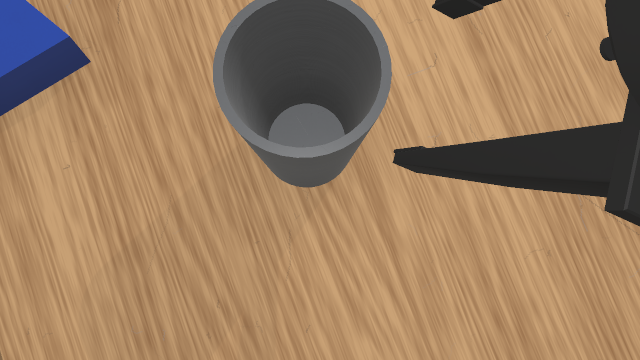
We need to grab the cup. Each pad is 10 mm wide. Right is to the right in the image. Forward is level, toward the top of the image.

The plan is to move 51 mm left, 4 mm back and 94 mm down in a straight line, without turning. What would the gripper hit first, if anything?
The cup
